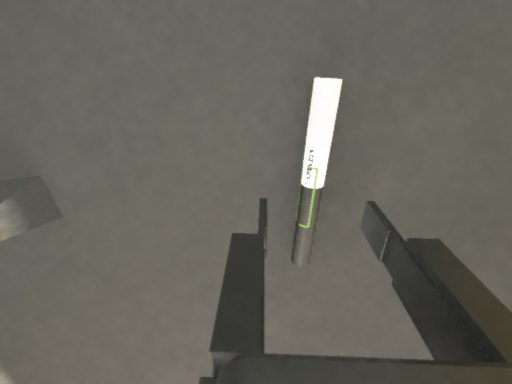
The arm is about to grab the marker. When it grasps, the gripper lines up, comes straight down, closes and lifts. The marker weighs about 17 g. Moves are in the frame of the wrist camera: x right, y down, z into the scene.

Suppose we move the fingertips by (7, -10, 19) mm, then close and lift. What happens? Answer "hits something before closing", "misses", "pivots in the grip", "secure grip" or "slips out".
misses
